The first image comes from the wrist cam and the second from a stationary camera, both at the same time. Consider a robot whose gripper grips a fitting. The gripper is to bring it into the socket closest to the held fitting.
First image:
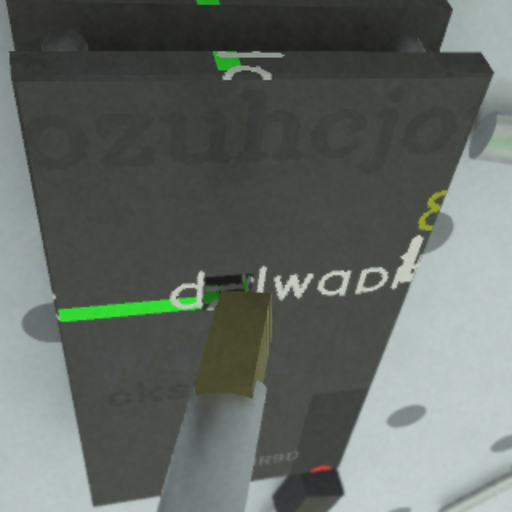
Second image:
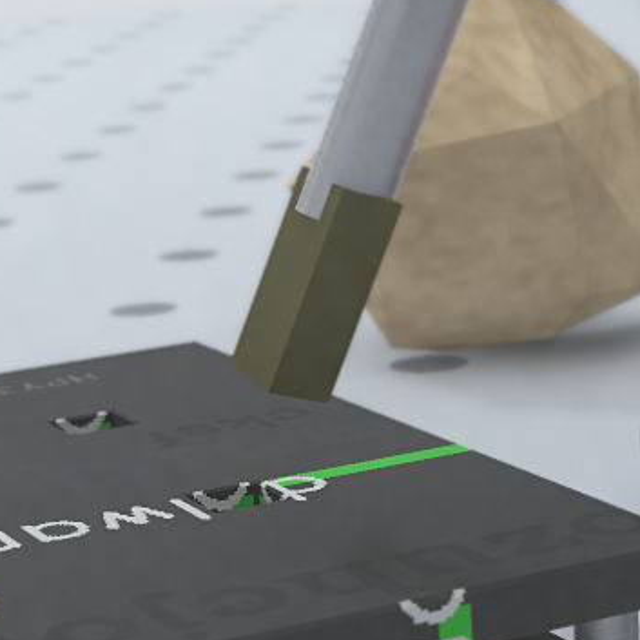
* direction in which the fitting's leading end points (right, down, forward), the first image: [0.08, -0.68, 0.73]
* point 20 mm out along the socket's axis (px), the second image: (219, 261)
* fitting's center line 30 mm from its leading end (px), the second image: (412, 23)
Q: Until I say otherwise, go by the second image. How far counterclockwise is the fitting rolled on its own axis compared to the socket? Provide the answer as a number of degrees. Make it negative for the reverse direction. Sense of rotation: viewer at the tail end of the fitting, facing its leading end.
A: 8.0
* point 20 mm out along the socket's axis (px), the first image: (257, 409)
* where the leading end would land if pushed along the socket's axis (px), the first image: (230, 245)
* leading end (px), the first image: (247, 310)
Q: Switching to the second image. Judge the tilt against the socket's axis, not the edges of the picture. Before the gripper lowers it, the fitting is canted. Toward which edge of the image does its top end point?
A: Right
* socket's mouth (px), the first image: (227, 292)
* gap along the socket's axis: 11.3 mm
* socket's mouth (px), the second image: (237, 496)
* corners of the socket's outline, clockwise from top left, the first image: (204, 278), (252, 274), (248, 305), (203, 310)
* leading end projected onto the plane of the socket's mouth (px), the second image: (288, 520)
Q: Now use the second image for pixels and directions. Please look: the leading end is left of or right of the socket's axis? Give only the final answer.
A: right
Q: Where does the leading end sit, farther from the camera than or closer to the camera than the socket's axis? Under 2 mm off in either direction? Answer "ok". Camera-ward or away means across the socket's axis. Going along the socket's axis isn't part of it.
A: closer
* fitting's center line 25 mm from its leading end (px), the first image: (211, 464)
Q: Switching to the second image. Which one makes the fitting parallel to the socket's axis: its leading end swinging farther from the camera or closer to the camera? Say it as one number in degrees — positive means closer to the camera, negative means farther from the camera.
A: 1.4
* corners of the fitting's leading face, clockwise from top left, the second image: (229, 364), (288, 375), (328, 404), (268, 393)
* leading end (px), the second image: (278, 384)
